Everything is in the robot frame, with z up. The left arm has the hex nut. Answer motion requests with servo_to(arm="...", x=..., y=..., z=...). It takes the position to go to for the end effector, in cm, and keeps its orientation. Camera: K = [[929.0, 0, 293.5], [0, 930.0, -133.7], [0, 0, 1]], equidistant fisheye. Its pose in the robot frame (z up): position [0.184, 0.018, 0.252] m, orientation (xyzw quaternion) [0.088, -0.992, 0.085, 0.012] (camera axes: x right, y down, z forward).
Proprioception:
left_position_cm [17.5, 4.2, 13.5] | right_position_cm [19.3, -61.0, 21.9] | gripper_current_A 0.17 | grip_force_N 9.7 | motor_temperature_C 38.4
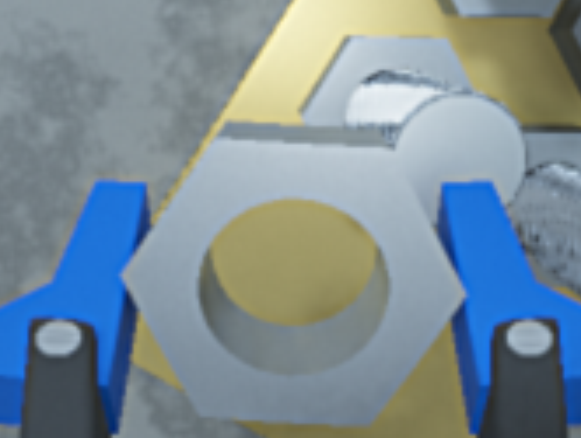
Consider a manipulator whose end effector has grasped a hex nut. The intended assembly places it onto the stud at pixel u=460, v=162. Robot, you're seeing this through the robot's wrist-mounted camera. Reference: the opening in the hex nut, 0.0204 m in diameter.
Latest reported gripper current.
0.17 A
